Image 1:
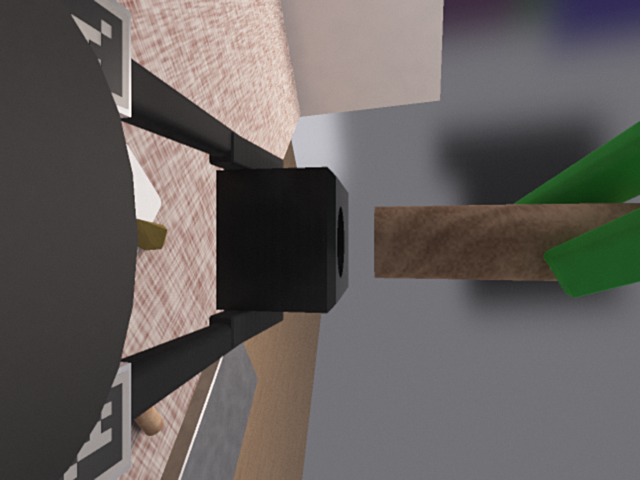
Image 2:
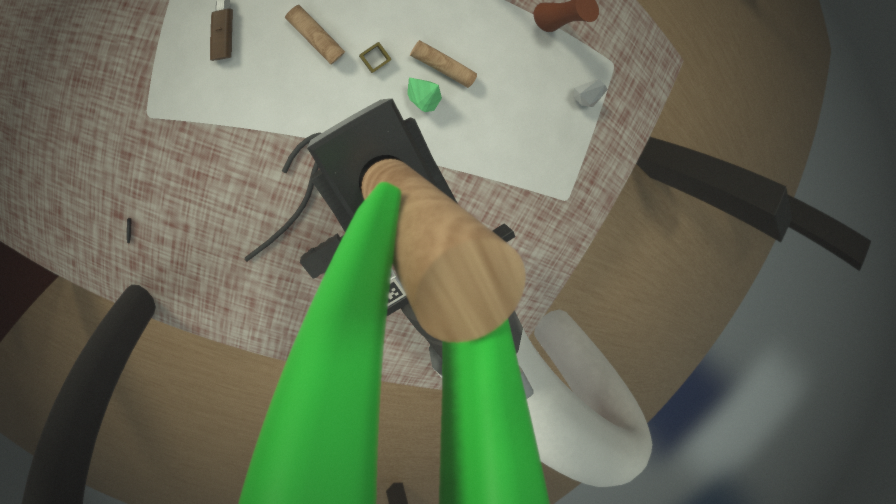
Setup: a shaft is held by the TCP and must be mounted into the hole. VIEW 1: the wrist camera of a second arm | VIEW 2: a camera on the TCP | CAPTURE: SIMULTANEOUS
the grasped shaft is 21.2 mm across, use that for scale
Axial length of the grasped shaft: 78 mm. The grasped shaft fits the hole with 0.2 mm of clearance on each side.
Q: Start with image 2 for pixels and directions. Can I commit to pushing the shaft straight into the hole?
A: Yes. It's lined up and straight, so push it straight in.
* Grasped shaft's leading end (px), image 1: (374, 242)
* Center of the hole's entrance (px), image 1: (341, 242)
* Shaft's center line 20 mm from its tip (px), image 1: (444, 242)
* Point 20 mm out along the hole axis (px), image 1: (409, 242)
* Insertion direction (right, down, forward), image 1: [-0.99, 0.00, 0.16]
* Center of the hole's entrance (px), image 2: (384, 180)
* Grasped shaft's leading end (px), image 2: (389, 186)
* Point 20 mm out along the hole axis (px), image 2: (394, 193)
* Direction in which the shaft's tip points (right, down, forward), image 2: [-0.34, -0.41, 0.84]
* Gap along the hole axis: 10 mm
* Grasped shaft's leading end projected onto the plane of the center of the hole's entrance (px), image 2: (384, 180)
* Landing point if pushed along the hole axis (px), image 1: (341, 242)
